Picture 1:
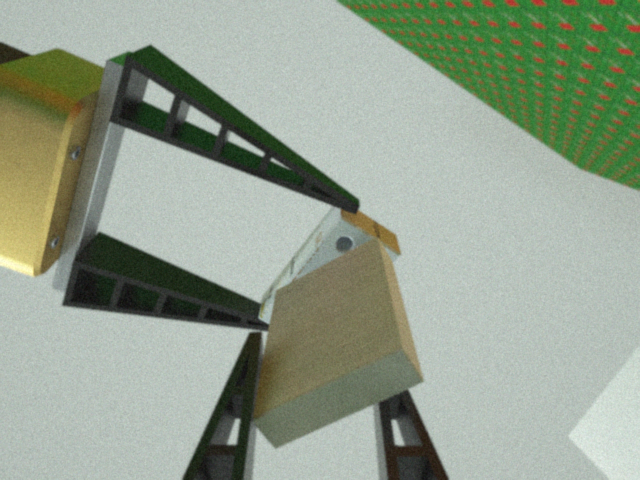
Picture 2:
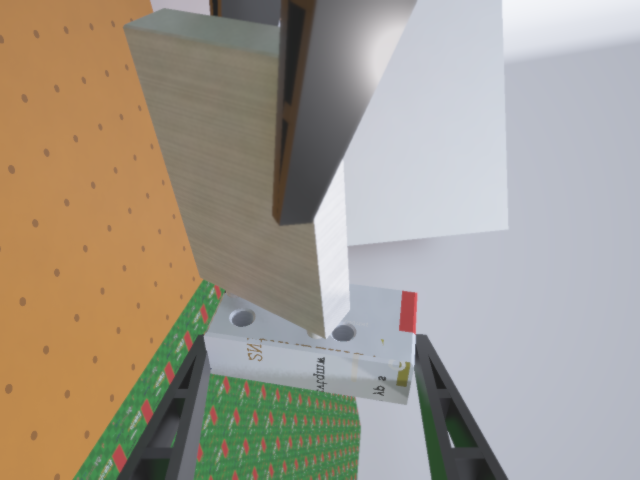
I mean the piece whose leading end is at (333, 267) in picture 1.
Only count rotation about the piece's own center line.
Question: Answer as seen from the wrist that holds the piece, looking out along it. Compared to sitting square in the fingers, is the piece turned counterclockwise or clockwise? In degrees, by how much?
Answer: counterclockwise, 31.2°
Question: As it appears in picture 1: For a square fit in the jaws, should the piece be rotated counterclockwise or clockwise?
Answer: clockwise
